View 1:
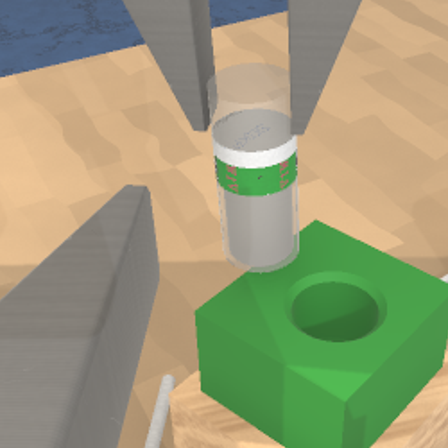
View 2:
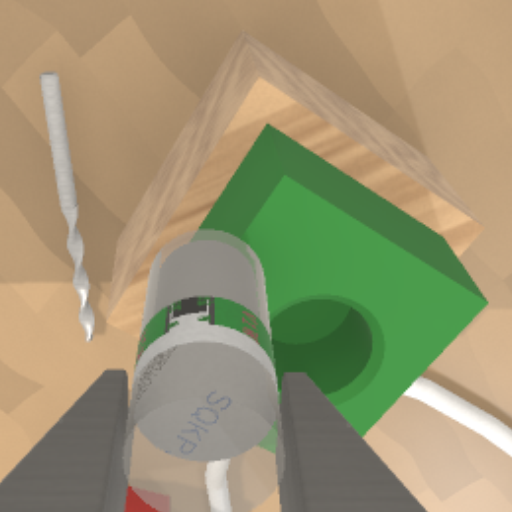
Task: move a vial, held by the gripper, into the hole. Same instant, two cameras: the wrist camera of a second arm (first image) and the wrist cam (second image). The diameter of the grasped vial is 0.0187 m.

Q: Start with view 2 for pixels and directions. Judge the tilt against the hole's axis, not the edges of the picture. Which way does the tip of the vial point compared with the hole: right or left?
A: Right
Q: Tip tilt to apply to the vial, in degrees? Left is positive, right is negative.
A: +2°
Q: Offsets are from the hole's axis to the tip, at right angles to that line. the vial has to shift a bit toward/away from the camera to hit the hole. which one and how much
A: away, 19.3 mm
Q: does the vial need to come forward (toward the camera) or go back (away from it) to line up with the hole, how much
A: back, 19.3 mm
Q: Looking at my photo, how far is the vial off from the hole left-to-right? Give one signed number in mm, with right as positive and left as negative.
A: -15.8 mm
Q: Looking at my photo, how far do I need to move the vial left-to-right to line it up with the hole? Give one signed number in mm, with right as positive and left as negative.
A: +15.8 mm
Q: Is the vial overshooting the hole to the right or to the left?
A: left
